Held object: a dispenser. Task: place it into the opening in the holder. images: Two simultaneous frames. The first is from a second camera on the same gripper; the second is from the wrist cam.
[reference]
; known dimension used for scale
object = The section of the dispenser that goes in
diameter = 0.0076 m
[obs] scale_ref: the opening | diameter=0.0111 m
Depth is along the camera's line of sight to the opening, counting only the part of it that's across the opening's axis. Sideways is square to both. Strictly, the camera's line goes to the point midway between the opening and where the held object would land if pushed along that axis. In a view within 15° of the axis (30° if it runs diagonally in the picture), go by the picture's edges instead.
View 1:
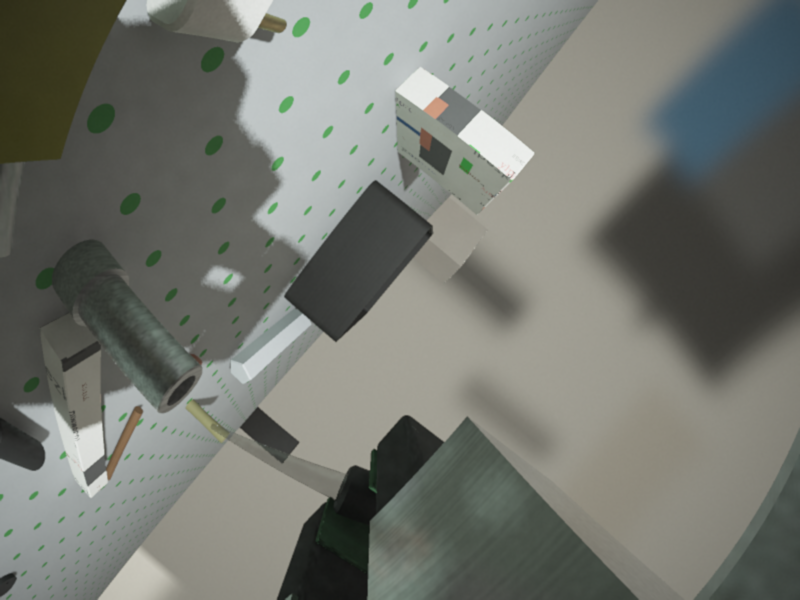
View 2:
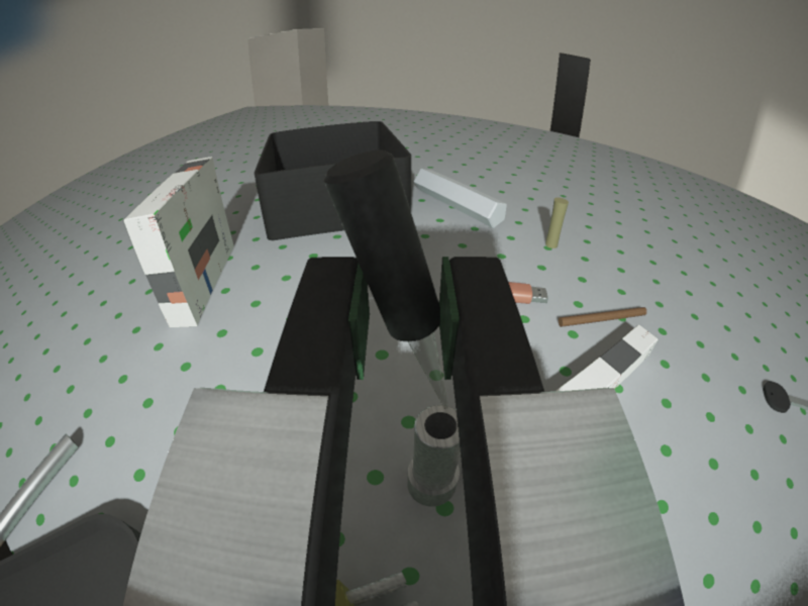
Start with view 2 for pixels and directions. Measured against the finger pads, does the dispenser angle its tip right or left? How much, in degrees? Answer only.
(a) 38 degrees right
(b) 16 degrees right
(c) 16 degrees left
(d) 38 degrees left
b
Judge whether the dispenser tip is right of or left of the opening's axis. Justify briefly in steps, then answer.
Tip at [446, 407], opening at [440, 425]
Gap along the axis ≈ 12.2 mm
Pushed straight in, it lands at [443, 427]
Its miss has a component of 2.6 px right
Scale that way ≈ 2.98 px/mm
Offset = 2.6 / 2.98 = 0.9 mm
=> Right
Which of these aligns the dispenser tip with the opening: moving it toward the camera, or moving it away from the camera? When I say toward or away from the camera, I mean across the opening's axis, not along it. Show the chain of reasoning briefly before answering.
View 2: tip at [446, 407], opening at [440, 425]
View 1: tip at [211, 425], opening at [181, 390]
Let g be the gap along the axis, d the offset away from view 2's camera, and s the offset to the right in view 2
s ≈ 0.9 mm
In view 2 it looks 5.9 mm out along the axis: 0.53 g + 0.85 d - 0.01 s = 5.9
In view 1 it looks 11.7 mm out along the axis: 0.96 g + 0.25 d + 0.08 s = 11.7
Solving: g = 12.3 mm, d = -0.7 mm
=> Away
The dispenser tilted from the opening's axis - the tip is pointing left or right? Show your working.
Tip at [446, 407]
50 mm back along its center line: [399, 280]
If it were straight, that would be at [463, 273]
The difference has a component of 62.8 px left
At about 4.56 px/mm, that's 62.8 / 4.56 = 13.8 mm
Its rear end leans asin(13.8 / 50) = 16° that way, so its tip points right
=> Right
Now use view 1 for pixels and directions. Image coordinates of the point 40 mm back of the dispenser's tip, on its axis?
[354, 492]
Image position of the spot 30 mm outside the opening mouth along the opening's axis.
[266, 468]
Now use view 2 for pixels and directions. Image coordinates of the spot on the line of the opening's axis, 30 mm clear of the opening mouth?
[448, 367]
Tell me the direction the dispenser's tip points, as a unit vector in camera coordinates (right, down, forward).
[0.28, 0.74, 0.61]
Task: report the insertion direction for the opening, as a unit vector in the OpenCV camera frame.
[0.00, 0.77, 0.64]
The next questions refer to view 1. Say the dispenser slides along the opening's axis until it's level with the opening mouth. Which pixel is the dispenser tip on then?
[178, 393]
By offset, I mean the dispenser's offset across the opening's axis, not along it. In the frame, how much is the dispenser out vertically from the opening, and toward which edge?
1.1 mm, toward the bottom edge
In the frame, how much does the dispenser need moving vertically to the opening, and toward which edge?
1.1 mm, toward the top edge
